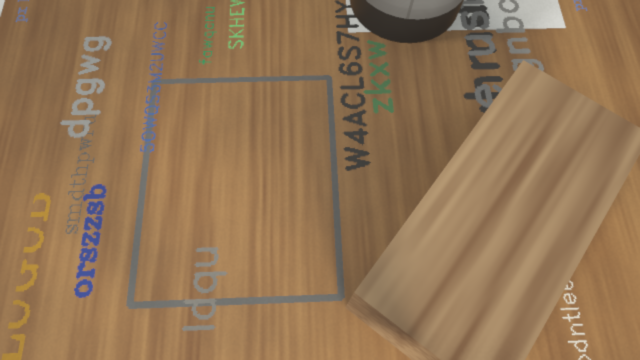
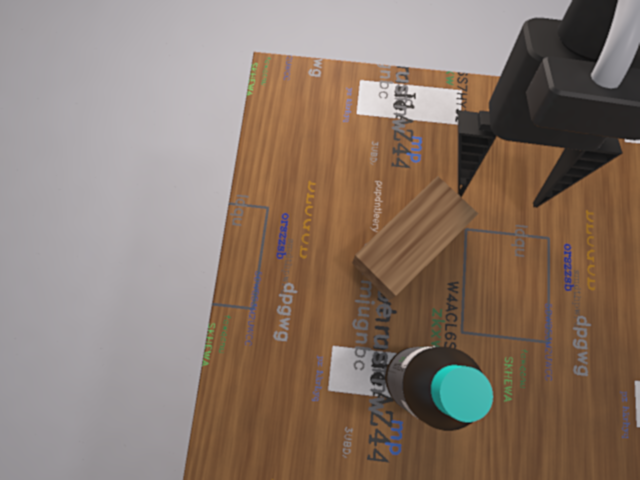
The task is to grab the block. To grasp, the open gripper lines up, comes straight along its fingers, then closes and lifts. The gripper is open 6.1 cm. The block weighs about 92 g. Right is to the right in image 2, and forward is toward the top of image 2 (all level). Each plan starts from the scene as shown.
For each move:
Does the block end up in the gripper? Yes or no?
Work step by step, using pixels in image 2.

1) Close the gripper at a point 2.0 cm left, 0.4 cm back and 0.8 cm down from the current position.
Open fingertips: (436, 202) and (506, 212)
Their height above the table: 0.7 cm
Way in: a finger hits the block at (442, 180).
Answer: No

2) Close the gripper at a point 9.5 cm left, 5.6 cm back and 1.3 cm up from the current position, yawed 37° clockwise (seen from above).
Open fingertips: (362, 235) and (418, 288)
Their height above the table: 2.8 cm
Way in: clear.
The fingers overlap it by 1.0 cm from their tips.
Width at the pads: 4.4 cm
Once gripped, the pads press on it head-on.
Weight: about 92 g
Center of mass: (413, 239)
The pads can hold that.
Answer: Yes

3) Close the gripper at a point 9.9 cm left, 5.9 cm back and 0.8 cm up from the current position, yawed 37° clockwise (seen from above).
Open fingertips: (357, 240) and (412, 293)
Their height above the table: 2.3 cm
Way in: clear.
The fingers overlap it by 1.5 cm from their tips.
Width at the pads: 4.4 cm
Once gripped, the pads press on it head-on.
Weight: about 92 g
Center of mass: (413, 239)
The pads can hold that.
Answer: Yes

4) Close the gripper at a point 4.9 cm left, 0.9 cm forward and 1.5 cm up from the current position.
Open fingertips: (406, 179) and (479, 188)
Their height above the table: 3.0 cm
Way in: clear.
The fingers overlap it by 0.7 cm from their tips.
They meet a corner or a slope.
That's too steep for friction to hold.
Answer: No

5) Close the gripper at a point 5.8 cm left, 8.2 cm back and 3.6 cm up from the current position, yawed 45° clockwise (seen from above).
Open fingertips: (420, 259) and (474, 325)
Their height above the table: 5.1 cm
Way in: clear.
Between the pads: nothing. They close 1.5 cm short of it.
Answer: No

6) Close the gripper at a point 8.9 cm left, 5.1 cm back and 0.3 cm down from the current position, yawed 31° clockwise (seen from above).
Open fingertips: (365, 237) and (423, 282)
Their height above the table: 1.2 cm
Way in: clear.
The fingers overlap it by 2.7 cm from their tips.
Width at the pads: 4.6 cm
Once gripped, the pads press on it about 5° from head-on.
Weight: about 92 g
Center of mass: (413, 239)
The pads can hold that.
Answer: Yes

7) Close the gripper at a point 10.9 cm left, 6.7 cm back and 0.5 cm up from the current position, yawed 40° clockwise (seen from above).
Open fingertips: (346, 250) and (398, 305)
Their height above the table: 2.0 cm
Way in: clear.
The fingers overlap it by 1.8 cm from their tips.
Width at the pads: 4.4 cm
Once gripped, the pads press on it head-on.
Weight: about 92 g
Center of mass: (413, 239)
The pads can hold that.
Answer: Yes

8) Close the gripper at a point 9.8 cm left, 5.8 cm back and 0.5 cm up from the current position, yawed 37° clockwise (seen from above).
Open fingertips: (358, 240) and (412, 293)
Their height above the table: 2.0 cm
Way in: clear.
The fingers overlap it by 1.7 cm from their tips.
Width at the pads: 4.4 cm
Once gripped, the pads press on it head-on.
Weight: about 92 g
Center of mass: (413, 239)
The pads can hold that.
Answer: Yes
